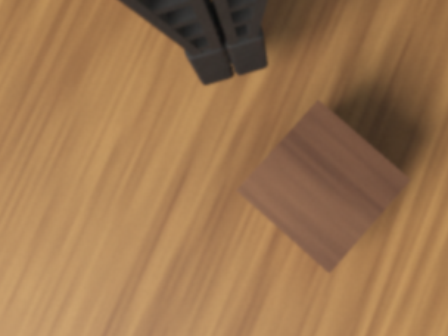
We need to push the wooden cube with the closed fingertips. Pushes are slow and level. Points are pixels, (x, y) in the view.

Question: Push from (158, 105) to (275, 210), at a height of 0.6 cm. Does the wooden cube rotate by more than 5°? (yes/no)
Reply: yes
